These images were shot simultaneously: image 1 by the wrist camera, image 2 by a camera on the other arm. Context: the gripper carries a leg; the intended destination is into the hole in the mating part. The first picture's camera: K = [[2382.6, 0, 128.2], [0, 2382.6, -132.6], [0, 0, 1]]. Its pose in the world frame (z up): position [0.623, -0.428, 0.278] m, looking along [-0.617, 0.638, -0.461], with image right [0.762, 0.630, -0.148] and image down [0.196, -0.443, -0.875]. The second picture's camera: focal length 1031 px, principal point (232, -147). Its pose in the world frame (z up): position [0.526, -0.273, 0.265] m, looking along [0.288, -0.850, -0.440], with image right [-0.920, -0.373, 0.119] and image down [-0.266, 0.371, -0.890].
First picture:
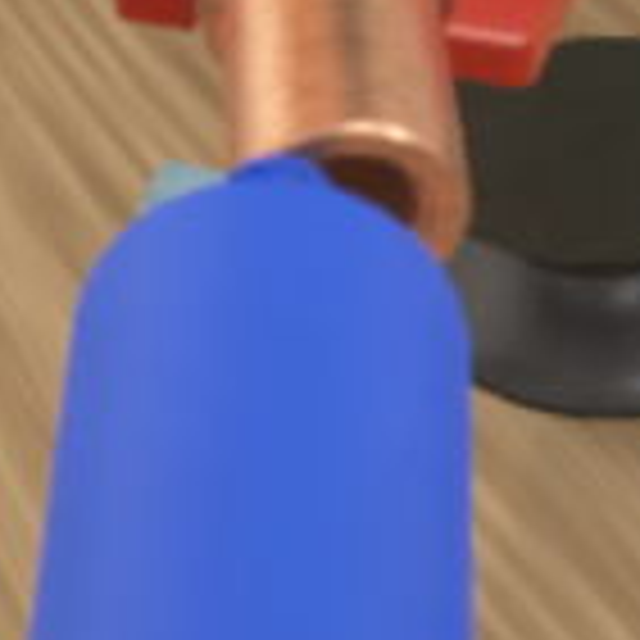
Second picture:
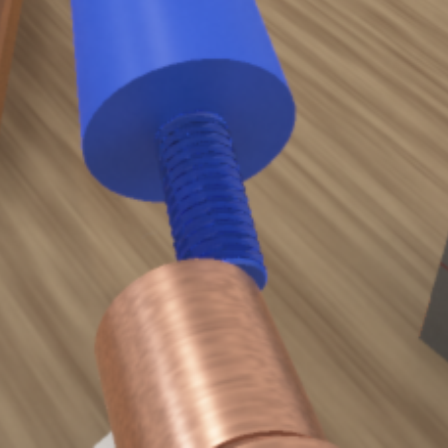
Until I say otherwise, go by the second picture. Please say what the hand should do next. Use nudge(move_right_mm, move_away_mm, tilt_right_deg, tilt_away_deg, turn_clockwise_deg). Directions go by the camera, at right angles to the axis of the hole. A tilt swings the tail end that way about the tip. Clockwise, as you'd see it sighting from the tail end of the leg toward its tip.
nudge(-5.0, 0.9, -8, 15, 0)
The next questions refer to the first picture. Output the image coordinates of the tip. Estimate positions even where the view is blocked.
(278, 208)
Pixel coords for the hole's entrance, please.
(350, 216)
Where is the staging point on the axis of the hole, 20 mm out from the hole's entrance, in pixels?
(375, 468)
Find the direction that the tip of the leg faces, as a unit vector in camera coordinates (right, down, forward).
[0.09, -0.34, 0.93]
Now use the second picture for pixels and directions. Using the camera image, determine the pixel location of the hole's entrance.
(180, 328)
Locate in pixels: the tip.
(226, 288)
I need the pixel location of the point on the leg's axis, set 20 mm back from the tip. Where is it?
(186, 114)
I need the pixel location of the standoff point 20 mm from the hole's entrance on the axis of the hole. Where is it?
(134, 189)
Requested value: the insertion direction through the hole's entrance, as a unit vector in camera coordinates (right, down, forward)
[0.29, 0.32, -0.90]
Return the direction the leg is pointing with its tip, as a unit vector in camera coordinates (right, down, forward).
[0.21, 0.58, -0.79]
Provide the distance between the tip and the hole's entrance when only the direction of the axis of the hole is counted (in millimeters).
1.2 mm
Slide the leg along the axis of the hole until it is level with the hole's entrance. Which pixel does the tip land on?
(230, 297)
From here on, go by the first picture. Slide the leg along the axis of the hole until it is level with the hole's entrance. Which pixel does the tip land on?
(277, 195)
